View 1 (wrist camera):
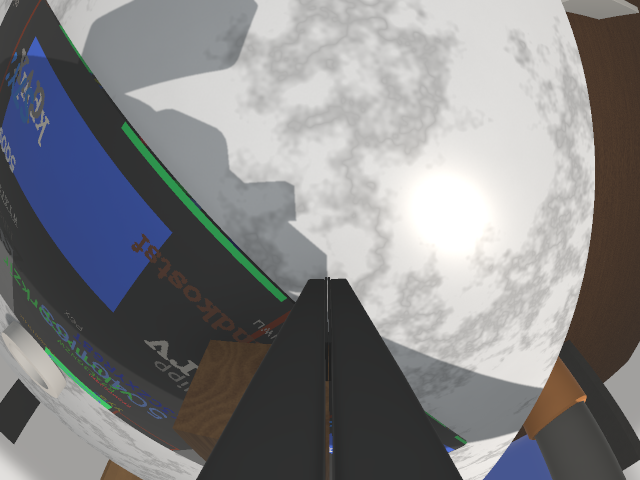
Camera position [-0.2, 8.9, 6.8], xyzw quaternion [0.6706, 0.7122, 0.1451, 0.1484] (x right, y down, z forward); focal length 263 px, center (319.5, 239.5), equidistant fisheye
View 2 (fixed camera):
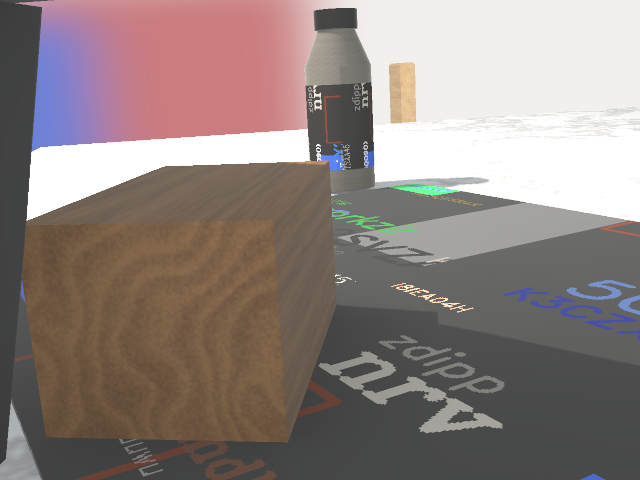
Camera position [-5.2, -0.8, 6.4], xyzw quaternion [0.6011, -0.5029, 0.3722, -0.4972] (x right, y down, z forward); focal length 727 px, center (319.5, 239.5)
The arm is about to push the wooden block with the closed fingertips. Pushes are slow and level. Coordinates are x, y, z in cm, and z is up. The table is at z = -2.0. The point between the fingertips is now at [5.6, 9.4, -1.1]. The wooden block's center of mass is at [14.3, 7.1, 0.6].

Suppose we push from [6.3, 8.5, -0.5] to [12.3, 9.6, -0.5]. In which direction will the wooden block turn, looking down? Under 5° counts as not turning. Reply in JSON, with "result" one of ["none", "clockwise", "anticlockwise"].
{"result": "clockwise"}
